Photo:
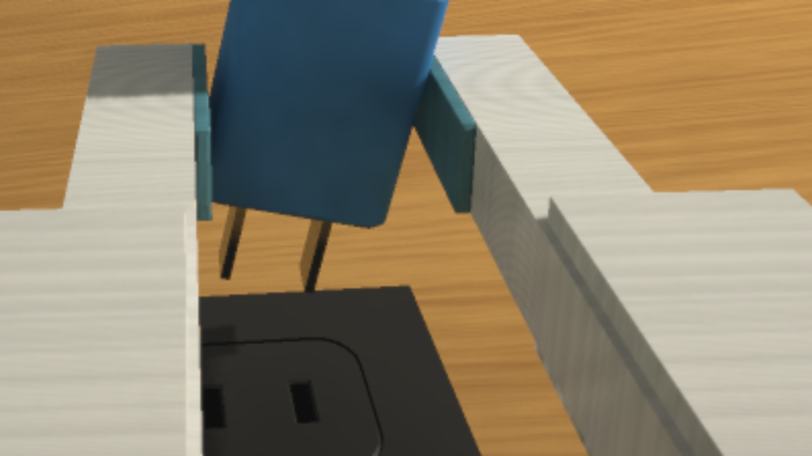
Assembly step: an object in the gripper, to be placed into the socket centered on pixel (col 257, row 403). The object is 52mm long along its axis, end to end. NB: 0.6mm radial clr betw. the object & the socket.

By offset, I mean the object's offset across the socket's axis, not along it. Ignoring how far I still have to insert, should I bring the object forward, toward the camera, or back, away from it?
I should bring it forward.

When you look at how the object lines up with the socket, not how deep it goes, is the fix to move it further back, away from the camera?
No

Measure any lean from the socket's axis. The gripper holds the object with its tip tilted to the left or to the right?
The tip is tilted to the left.

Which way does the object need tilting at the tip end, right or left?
Right

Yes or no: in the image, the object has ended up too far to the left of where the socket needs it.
No

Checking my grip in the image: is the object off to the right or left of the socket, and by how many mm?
Right, 1.1 mm
